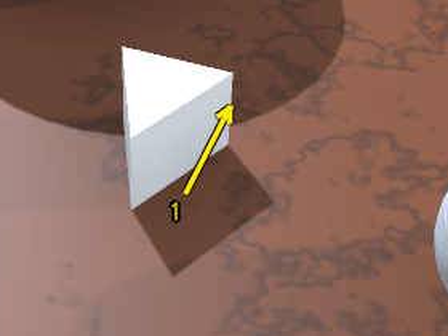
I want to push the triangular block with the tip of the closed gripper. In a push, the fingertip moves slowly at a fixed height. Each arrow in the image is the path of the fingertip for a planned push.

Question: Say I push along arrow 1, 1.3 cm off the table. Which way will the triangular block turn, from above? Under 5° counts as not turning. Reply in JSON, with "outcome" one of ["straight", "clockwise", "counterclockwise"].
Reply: {"outcome": "counterclockwise"}
